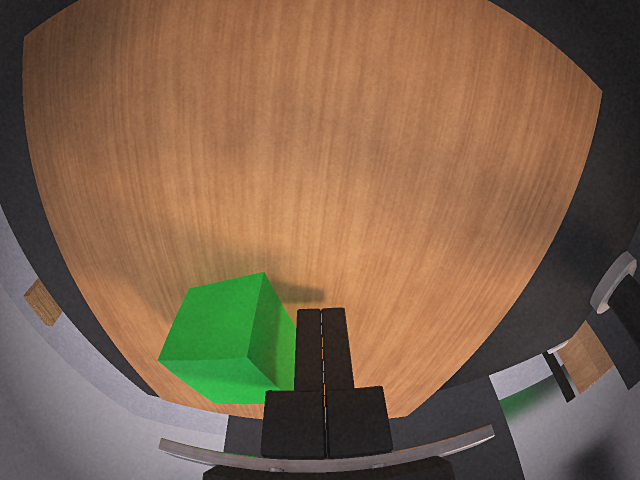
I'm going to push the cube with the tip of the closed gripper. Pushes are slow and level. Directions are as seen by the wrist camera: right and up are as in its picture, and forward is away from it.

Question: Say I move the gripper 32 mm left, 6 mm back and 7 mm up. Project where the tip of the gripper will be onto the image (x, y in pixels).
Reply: (261, 302)

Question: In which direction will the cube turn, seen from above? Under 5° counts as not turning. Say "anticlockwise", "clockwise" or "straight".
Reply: anticlockwise

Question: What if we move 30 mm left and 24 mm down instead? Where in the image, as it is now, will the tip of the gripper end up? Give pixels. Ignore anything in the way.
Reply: (269, 350)

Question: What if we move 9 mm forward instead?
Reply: (320, 307)

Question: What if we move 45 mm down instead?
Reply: (320, 382)

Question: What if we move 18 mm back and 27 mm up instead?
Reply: (321, 268)
